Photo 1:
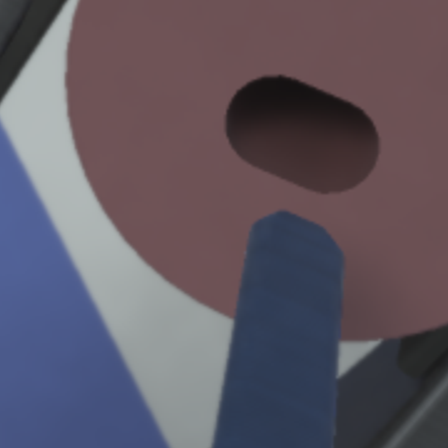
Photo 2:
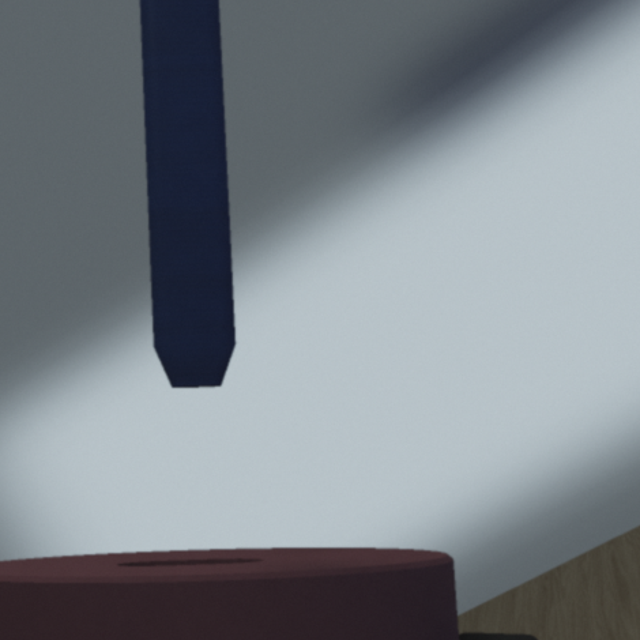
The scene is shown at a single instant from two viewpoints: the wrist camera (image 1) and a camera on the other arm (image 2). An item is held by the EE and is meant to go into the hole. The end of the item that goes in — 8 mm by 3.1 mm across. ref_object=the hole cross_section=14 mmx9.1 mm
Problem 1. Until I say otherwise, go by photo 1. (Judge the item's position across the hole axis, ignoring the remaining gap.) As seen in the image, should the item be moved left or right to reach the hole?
Left
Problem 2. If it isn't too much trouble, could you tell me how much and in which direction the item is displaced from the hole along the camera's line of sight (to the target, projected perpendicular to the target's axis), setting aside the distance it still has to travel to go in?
1.7 mm away from the camera
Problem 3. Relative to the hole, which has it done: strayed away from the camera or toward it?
away
